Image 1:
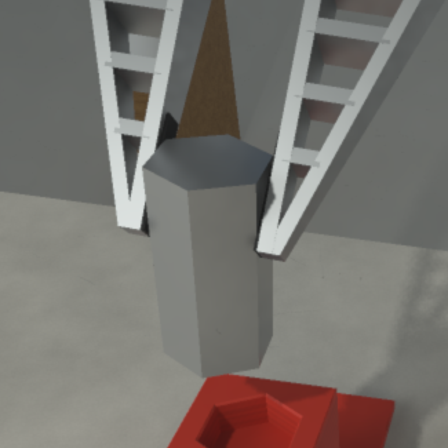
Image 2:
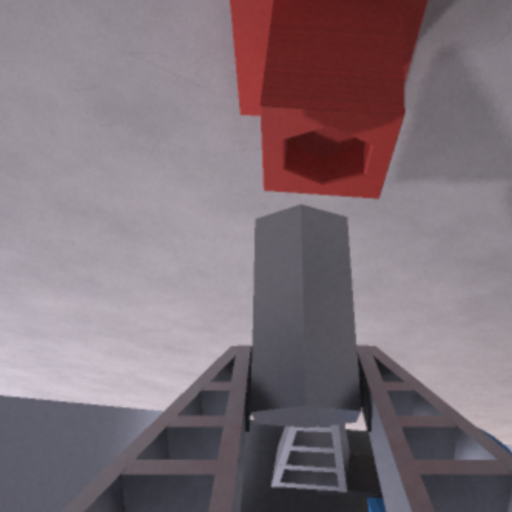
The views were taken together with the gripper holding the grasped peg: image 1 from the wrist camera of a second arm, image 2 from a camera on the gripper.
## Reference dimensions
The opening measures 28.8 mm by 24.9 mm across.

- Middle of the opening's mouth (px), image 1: (249, 427)
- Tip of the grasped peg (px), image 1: (219, 343)
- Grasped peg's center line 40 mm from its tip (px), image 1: (211, 202)
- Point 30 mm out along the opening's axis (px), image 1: (237, 341)
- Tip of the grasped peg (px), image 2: (301, 230)
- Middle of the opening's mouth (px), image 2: (326, 157)
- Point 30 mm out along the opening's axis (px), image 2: (321, 245)
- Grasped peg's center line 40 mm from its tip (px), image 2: (304, 375)
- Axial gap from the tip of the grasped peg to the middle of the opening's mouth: 26.9 mm
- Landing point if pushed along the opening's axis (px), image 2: (307, 152)
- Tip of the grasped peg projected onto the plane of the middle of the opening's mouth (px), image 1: (231, 420)

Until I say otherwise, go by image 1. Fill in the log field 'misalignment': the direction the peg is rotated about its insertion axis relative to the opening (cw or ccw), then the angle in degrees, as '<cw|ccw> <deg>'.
ccw 3

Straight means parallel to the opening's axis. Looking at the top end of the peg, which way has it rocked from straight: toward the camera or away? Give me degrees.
Toward the camera, 2°

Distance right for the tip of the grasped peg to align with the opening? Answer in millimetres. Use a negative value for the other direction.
4.5

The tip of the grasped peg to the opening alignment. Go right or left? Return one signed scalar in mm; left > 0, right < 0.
-4.5

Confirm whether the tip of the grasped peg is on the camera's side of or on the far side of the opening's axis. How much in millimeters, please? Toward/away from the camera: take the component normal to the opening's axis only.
Far side, 4.2 mm

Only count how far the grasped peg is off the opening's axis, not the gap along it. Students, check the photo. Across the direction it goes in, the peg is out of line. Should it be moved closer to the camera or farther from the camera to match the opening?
Closer
